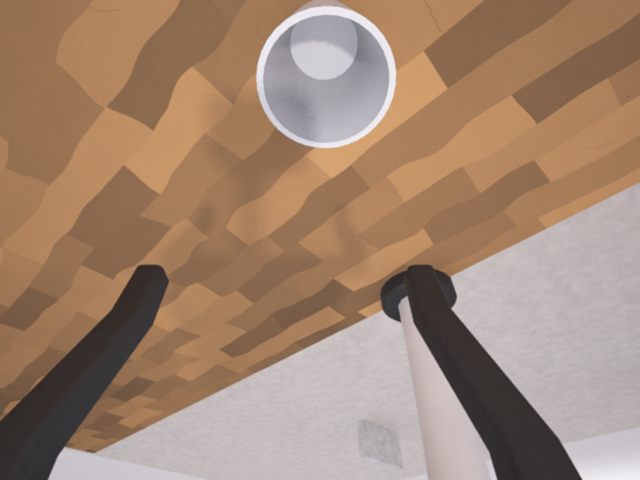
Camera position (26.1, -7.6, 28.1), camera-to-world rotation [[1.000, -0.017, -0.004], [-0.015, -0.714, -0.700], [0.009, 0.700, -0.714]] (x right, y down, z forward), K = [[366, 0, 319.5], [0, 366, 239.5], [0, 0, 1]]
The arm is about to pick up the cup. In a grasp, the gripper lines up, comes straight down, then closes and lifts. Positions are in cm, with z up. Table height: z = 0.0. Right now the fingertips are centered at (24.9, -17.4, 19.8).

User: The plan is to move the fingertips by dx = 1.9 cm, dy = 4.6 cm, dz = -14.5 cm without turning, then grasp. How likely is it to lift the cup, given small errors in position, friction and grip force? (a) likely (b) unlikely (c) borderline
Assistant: b
